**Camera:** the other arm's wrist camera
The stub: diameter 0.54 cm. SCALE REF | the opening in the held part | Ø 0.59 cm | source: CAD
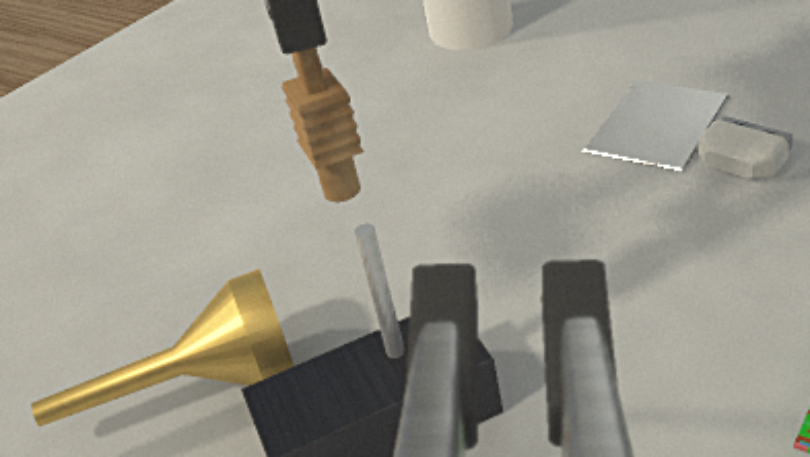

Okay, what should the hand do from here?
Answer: Tilt the held part's upper end 2 deg toward the viewer, pivoting on its leading end. Shift the held part 3.0 mm to the right and 5.2 mm away from the viewer. Then slide it straight on.
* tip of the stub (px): (364, 229)
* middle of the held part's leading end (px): (342, 192)
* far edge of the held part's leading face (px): (340, 182)
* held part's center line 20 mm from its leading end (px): (324, 125)
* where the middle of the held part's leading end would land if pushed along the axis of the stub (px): (356, 244)
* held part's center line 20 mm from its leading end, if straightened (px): (325, 126)
